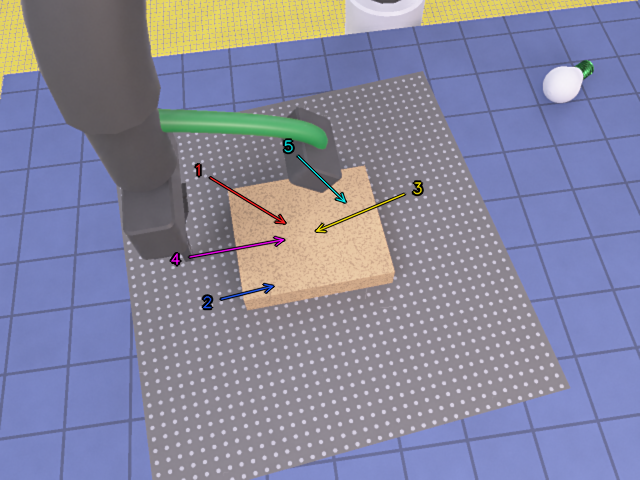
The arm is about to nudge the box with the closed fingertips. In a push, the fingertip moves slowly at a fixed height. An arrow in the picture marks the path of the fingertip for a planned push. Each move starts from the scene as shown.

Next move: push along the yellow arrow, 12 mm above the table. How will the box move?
It slides along with almost no turn.

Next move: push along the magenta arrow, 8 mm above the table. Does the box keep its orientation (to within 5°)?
Yes.
